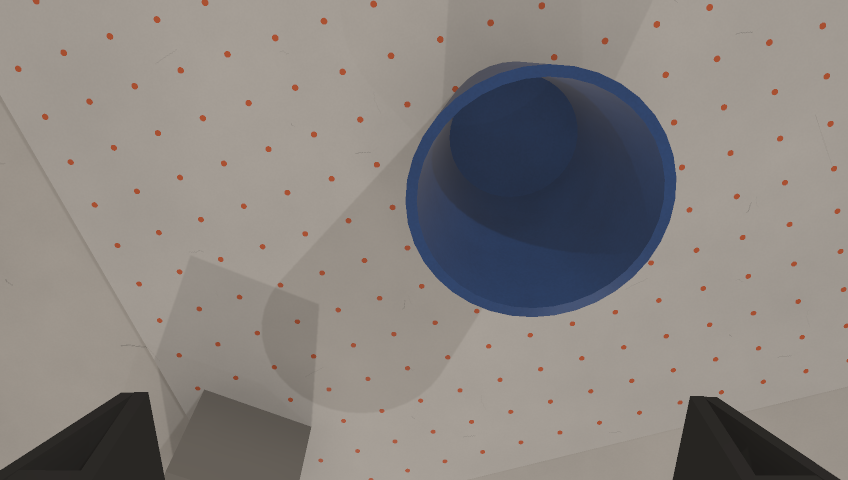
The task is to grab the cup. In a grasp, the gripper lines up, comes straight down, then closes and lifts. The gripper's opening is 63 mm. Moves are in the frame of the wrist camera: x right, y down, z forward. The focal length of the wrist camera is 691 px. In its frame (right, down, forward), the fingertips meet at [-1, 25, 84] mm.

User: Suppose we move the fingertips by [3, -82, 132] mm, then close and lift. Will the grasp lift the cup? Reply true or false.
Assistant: false

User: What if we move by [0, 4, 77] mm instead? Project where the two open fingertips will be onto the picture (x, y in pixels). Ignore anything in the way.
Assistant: [286, 364] and [556, 366]

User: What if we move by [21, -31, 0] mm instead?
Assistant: [329, 194] and [847, 198]

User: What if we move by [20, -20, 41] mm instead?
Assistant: [355, 270] and [703, 272]
